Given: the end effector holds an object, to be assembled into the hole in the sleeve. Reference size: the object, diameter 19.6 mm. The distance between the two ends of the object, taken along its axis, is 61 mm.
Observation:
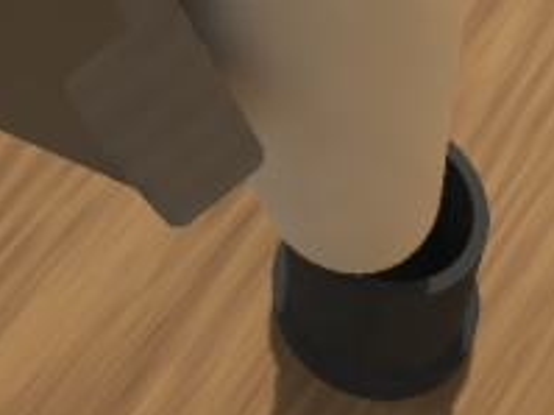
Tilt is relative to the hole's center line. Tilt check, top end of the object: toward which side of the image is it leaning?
Left
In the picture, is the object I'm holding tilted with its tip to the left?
No
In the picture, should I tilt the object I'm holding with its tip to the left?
Yes
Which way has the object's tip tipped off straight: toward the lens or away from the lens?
Away from the lens, by 21.6°.
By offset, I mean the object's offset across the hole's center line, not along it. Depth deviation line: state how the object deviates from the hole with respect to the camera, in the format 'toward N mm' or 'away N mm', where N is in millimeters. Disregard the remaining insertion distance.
toward 2.0 mm
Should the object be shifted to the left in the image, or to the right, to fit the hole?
It should be shifted to the right.
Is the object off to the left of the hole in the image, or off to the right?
It's off to the left.
